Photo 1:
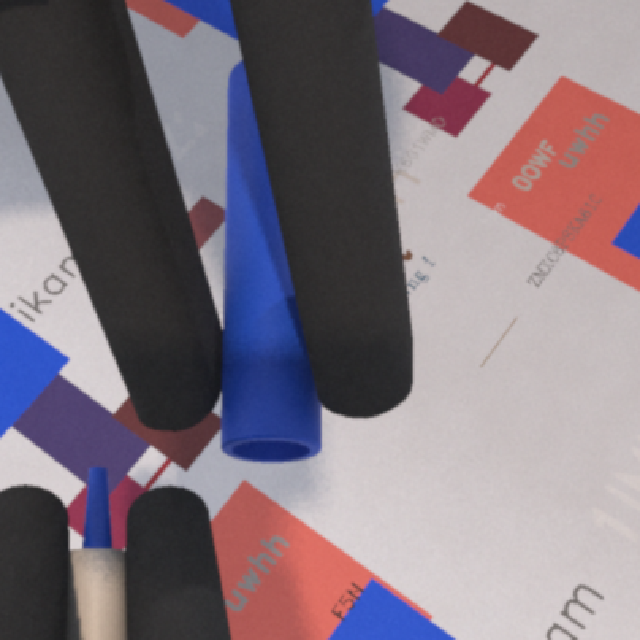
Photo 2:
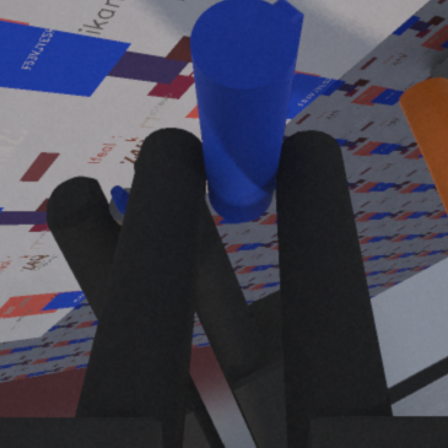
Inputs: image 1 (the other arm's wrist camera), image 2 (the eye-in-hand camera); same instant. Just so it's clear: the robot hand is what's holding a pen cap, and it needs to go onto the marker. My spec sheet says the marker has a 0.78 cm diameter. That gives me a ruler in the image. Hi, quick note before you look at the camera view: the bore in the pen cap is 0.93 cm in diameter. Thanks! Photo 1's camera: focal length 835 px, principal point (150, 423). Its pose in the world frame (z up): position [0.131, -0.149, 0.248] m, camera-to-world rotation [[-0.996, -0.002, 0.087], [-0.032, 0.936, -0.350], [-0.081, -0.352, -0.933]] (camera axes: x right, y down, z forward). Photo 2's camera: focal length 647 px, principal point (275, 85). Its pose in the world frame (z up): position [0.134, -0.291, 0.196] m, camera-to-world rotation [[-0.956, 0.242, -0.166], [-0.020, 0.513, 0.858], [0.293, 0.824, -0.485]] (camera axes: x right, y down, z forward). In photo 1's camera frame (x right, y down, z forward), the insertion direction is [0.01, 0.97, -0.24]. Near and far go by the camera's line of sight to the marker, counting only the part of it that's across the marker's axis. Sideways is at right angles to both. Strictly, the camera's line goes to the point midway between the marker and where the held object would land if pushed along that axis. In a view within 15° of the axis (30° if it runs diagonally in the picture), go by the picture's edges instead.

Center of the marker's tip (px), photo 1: (98, 468)
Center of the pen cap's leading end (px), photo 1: (270, 451)
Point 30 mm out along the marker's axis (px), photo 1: (100, 251)
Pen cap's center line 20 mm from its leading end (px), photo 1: (271, 296)
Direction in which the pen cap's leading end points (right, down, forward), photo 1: [-0.04, 0.96, -0.29]
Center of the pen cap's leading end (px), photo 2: (240, 191)
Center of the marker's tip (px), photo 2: (116, 191)
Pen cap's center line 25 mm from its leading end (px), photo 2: (242, 137)
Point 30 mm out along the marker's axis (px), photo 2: (74, 137)
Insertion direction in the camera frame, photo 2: [-0.03, 0.40, 0.92]
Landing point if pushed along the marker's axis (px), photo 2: (240, 191)
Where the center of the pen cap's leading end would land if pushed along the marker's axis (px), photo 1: (271, 455)
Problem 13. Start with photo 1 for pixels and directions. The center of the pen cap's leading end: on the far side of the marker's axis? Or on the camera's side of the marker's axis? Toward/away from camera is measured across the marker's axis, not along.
Camera's side
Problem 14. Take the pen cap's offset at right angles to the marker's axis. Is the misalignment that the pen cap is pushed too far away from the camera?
No
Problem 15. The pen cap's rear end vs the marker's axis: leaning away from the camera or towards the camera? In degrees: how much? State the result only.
3° away
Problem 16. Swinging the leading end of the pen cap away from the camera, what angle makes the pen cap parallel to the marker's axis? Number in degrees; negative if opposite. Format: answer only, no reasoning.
3
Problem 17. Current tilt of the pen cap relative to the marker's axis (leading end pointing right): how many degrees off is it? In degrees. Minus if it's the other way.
-3
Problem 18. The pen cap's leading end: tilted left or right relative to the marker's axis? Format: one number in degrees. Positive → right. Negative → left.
-3
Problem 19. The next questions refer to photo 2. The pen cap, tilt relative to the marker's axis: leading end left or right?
Left
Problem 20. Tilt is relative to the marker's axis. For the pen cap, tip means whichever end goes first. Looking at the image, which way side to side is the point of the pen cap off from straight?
Left
